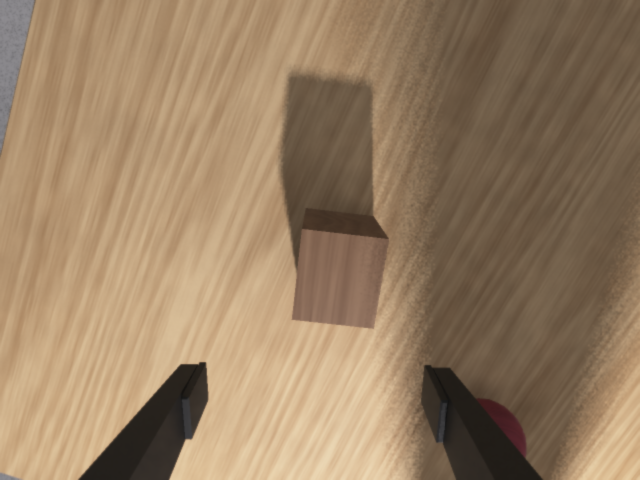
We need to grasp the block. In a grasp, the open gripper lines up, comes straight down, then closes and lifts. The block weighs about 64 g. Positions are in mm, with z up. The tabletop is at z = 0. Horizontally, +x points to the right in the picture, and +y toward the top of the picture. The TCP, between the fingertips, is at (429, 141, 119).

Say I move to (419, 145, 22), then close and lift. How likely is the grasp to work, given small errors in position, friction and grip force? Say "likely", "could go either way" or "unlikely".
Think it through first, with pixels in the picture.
Open fingertips: (235, 272) and (362, 274)
Their height above the table: 22 mm
Way in: a finger hits the block at (372, 309).
Answer: unlikely

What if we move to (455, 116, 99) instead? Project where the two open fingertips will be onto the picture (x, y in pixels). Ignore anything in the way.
(291, 405) and (471, 407)

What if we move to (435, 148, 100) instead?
(235, 335) and (426, 337)

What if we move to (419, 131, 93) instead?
(201, 364) and (379, 366)

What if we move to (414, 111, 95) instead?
(193, 409) and (368, 412)

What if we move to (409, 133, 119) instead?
(151, 400) and (362, 403)

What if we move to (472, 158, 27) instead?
(329, 254) and (460, 256)

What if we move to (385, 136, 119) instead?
(79, 393) and (291, 396)

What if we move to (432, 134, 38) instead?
(255, 302) and (389, 304)
